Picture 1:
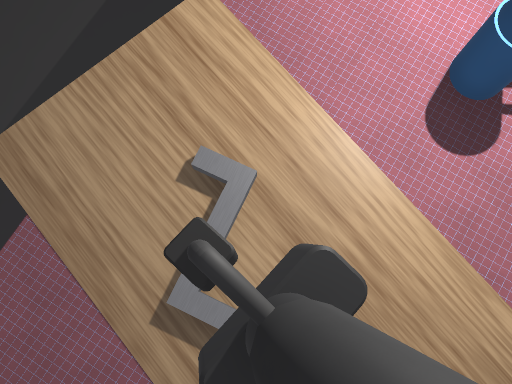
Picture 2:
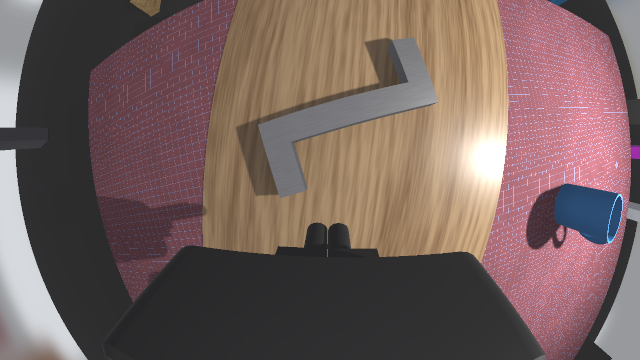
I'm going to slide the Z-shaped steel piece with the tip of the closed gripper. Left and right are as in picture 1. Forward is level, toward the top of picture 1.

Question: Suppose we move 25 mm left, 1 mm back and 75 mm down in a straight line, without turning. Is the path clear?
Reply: No.
